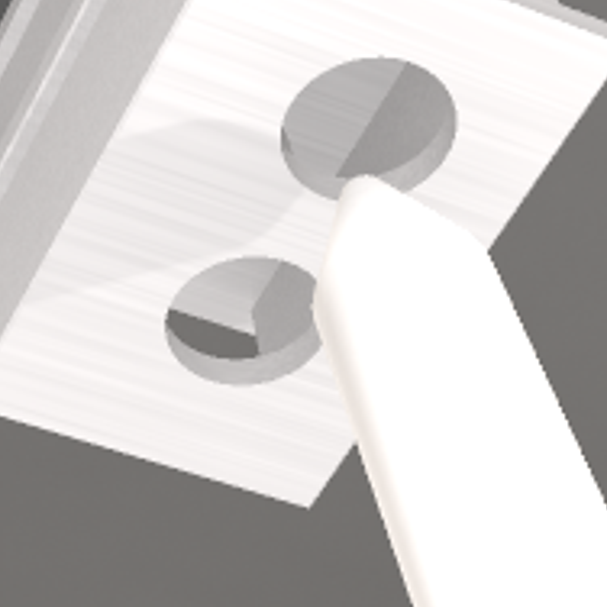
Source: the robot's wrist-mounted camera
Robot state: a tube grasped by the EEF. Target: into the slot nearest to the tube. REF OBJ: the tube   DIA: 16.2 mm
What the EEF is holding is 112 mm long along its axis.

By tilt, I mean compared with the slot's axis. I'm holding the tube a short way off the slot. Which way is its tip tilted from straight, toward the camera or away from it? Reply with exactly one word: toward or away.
toward

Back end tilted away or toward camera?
away

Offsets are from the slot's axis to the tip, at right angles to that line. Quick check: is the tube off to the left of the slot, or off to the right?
It's off to the left.

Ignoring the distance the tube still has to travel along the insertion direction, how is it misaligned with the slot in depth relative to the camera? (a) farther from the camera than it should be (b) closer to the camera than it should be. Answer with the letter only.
a

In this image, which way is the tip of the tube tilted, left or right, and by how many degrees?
Left, 4 degrees
